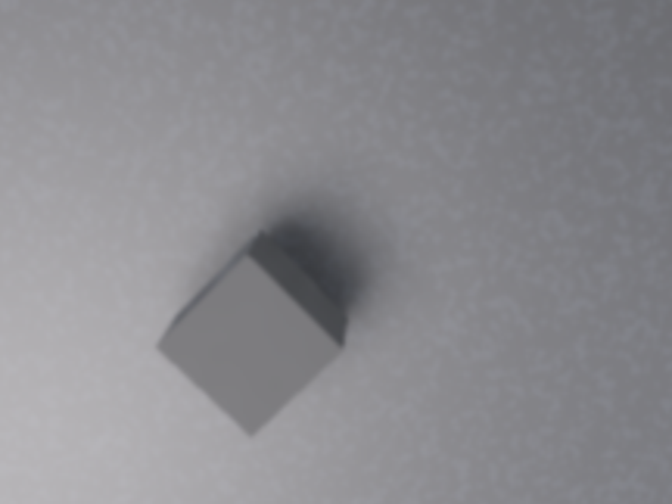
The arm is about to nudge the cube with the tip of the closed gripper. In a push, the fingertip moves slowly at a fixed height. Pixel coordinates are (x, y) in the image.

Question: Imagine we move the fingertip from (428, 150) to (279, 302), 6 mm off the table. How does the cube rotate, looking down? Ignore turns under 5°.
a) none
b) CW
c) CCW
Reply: a
